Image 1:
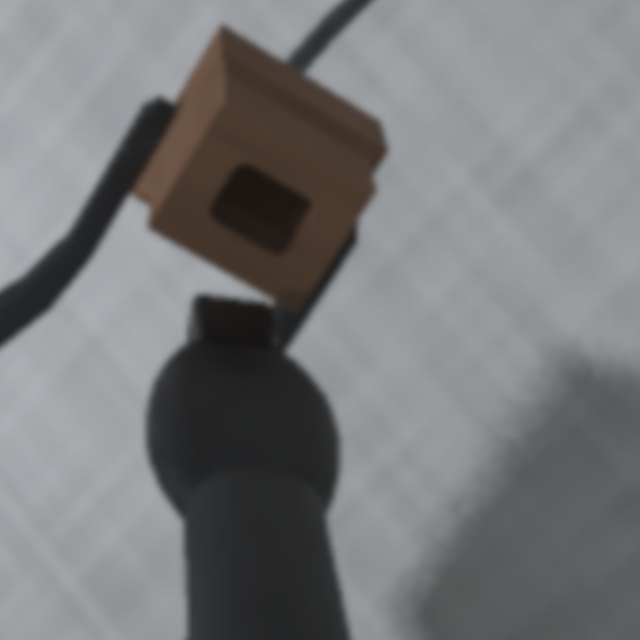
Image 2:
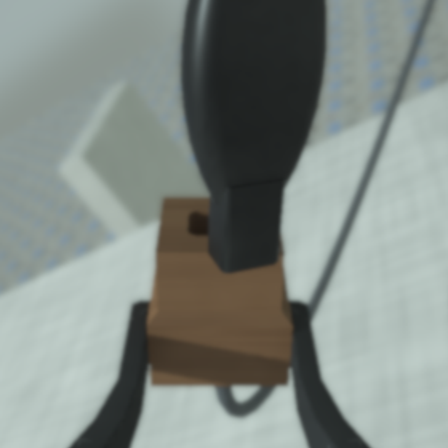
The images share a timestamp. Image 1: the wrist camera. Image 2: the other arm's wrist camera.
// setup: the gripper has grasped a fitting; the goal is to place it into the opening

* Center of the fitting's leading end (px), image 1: x=228, y=322
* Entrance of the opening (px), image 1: x=261, y=210
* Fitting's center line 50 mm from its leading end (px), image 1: x=261, y=580
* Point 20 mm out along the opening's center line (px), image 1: x=264, y=286
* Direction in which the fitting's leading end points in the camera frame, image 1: [-0.11, -0.44, 0.89]
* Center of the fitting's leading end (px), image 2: x=243, y=258
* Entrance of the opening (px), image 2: x=219, y=222
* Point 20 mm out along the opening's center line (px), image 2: x=219, y=89
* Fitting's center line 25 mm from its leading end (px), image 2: x=254, y=65
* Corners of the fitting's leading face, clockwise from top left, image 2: x=205, y=252, x=261, y=241, x=281, y=264, x=222, y=275
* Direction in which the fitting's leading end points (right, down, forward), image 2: [-0.03, 0.90, 0.44]
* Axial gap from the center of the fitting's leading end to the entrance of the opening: 0.2 cm
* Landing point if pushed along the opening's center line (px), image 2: x=242, y=269
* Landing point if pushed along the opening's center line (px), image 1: x=228, y=316

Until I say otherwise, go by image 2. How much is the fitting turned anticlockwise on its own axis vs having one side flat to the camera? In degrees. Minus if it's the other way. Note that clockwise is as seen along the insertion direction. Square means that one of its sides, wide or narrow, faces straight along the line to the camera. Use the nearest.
26

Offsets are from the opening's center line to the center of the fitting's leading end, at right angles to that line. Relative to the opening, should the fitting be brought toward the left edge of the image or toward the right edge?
It should be brought toward the left edge.

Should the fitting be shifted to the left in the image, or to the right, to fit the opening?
It should be shifted to the left.

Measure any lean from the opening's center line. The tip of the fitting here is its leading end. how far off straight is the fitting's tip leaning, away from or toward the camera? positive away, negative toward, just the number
-2°

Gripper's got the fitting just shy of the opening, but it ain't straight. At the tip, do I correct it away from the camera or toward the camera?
Away

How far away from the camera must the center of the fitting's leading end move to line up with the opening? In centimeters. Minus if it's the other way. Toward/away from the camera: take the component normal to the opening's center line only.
1.1

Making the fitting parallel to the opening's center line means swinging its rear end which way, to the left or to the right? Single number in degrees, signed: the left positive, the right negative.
2

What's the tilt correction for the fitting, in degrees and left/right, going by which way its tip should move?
2° right

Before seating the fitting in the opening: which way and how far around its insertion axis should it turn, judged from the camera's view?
clockwise 22°

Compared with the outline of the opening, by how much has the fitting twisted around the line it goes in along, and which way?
Anticlockwise, 22°.

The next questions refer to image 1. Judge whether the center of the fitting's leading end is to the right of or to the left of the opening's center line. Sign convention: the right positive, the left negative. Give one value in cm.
-0.3
